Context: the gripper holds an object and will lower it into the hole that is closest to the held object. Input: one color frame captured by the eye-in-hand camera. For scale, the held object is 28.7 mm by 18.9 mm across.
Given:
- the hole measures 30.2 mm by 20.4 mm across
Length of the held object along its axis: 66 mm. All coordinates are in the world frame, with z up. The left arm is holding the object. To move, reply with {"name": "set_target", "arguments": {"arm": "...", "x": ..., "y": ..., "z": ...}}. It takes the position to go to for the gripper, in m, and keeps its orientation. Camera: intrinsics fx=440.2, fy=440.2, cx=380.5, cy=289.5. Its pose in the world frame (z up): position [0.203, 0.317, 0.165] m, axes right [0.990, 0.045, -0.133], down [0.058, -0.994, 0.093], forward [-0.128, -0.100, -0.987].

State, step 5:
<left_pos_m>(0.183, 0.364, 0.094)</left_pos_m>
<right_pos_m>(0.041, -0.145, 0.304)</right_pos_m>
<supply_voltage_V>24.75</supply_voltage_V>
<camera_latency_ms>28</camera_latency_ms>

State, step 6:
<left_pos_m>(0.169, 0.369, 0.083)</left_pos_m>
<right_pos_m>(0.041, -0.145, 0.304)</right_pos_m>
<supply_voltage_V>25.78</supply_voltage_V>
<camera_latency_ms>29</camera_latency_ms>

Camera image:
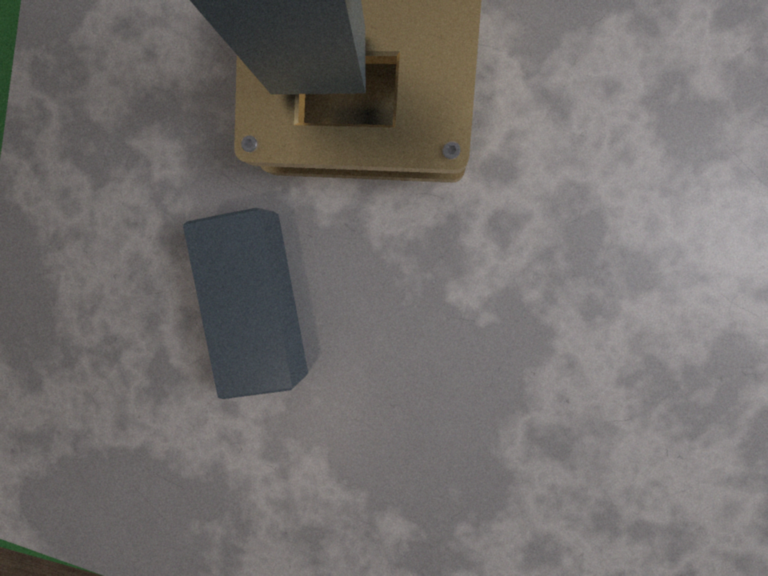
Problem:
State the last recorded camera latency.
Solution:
29 ms
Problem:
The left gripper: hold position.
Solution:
{"name": "set_target", "arguments": {"arm": "left", "x": 0.169, "y": 0.369, "z": 0.083}}
